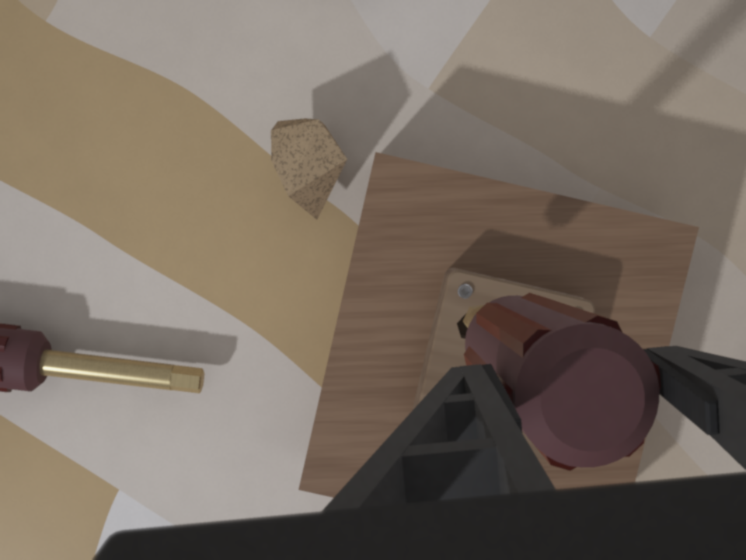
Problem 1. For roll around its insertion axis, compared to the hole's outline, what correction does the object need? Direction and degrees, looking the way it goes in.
Clockwise 19°

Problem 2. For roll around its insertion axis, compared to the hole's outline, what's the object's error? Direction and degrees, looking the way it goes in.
Counterclockwise 19°

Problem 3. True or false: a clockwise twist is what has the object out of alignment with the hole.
False

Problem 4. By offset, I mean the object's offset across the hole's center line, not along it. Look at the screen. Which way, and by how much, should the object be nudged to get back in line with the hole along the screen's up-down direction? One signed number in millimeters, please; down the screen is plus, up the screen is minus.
+4 mm

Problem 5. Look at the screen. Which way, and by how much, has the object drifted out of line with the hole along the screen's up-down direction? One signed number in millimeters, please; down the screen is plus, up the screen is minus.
-4 mm
